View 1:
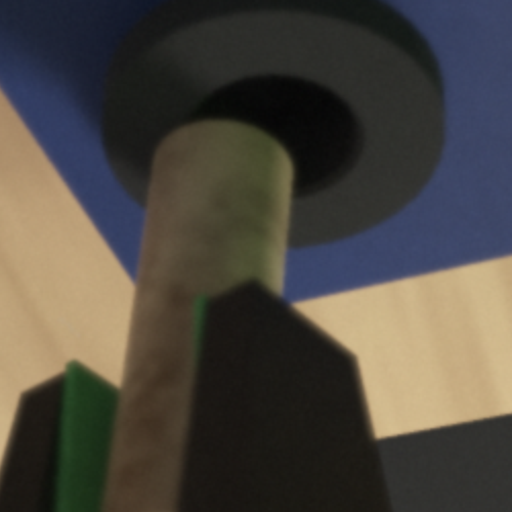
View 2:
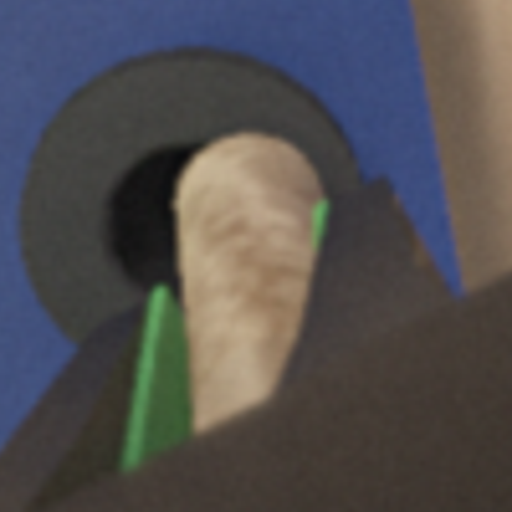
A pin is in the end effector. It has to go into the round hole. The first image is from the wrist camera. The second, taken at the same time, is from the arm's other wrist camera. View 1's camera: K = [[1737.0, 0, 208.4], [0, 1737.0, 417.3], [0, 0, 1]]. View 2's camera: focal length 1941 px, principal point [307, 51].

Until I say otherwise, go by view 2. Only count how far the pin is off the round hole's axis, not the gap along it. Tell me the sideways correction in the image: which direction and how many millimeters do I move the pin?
Left, 4.0 mm

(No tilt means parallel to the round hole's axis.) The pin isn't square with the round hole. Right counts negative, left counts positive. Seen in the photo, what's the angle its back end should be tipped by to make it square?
3.6°

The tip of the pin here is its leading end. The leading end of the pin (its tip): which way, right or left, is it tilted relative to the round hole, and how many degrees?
Left, 3.6°

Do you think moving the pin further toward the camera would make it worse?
Yes

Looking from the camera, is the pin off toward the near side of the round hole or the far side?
Near side
